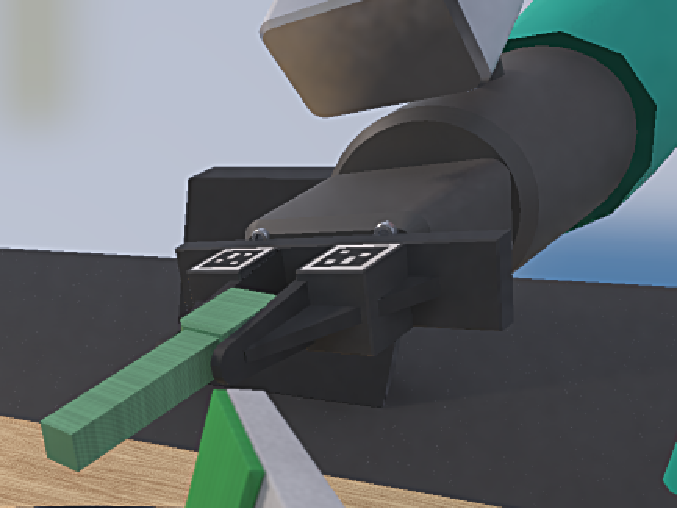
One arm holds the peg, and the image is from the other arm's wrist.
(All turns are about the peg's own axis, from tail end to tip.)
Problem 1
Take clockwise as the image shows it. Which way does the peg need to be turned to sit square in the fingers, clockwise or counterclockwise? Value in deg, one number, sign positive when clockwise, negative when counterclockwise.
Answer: -9
